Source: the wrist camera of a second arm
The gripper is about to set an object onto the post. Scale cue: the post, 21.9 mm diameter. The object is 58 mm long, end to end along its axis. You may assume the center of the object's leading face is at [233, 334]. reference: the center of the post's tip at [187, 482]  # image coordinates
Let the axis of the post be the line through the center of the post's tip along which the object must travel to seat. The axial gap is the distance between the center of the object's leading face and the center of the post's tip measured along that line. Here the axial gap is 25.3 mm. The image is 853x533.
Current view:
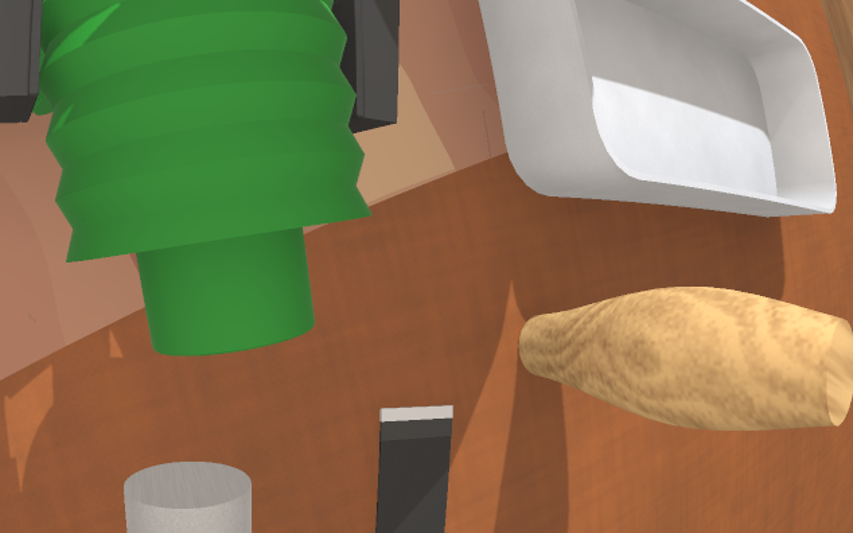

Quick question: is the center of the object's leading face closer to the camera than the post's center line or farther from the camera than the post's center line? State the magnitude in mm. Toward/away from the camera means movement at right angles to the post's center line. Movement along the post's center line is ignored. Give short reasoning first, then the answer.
Leading end at [233, 334], post at [187, 482]
Gap along the axis ≈ 25.3 mm
Pushed straight on, it lands at [235, 483]
Its miss has a component of 2.0 px closer to the camera
Scale that way ≈ 2.16 px/mm
Offset = 2.0 / 2.16 = 0.9 mm
Final answer: closer, 0.9 mm
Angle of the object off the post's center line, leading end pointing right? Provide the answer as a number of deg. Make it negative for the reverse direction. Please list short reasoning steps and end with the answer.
Leading end at [233, 334]
50 mm back along its center line: [187, 26]
If it were straight, that would be at [232, 27]
The difference has a component of 45.6 px left
At about 6.41 px/mm, that's 45.6 / 6.41 = 7.1 mm
Its tail end leans asin(7.1 / 50) = 8° that way, so its leading end points right
Final answer: 8
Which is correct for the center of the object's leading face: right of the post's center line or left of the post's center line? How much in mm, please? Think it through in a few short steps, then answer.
Leading end at [233, 334], post at [187, 482]
Gap along the axis ≈ 25.3 mm
Pushed straight on, it lands at [235, 483]
Its miss has a component of 48.1 px right
Scale that way ≈ 5.88 px/mm
Offset = 48.1 / 5.88 = 8.2 mm
Final answer: right, 8.2 mm
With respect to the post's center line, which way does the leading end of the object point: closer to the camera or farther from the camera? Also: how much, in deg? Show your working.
If it were straight, the object would be seen about 82° from end-on
It's seen about 79° from end-on
Its tail end leans 82 - 79 = 3° closer to the camera, so its leading end points farther from the camera
Final answer: farther, 3°
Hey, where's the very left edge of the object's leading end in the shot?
[153, 347]
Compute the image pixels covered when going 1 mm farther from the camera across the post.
2.2
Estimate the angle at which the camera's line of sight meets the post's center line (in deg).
69°
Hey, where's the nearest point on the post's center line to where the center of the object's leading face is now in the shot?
[182, 334]
